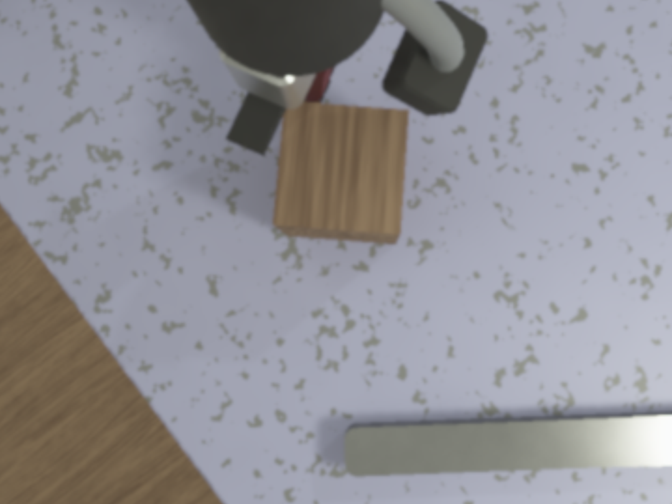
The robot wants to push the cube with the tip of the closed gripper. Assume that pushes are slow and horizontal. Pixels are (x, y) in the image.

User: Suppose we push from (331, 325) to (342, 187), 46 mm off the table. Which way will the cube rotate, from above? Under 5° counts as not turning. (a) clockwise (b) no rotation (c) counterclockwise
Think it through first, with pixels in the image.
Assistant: In the image, it goes mostly up.
The center of mass is at (344, 177). Projected to the push's height, it's at (343, 172).
The push's line passes through the center of mass.
Pushing up, through the center of mass, slides it with almost no turn.
Answer: b
